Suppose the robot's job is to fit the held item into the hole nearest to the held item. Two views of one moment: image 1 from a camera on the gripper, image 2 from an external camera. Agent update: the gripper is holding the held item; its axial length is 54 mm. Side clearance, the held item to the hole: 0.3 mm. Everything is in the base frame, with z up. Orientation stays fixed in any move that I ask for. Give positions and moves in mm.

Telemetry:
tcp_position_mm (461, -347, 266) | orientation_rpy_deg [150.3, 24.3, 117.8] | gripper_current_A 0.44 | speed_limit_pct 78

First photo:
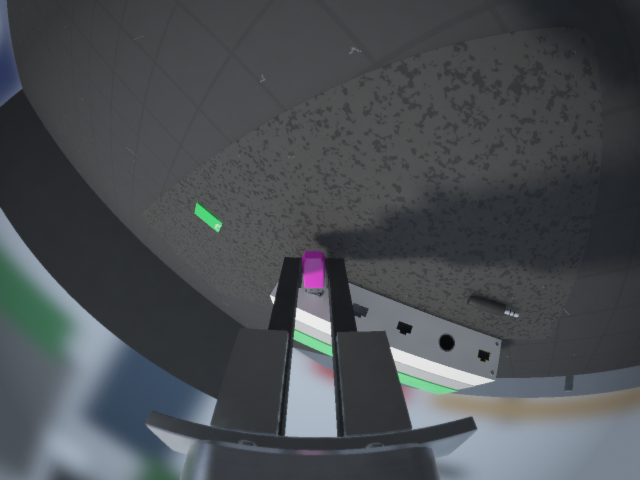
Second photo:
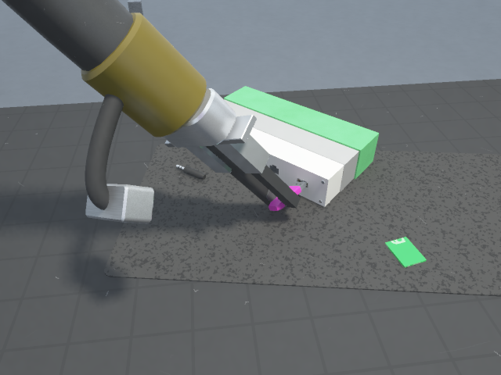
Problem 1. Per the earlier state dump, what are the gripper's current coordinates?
(461, -347, 266)
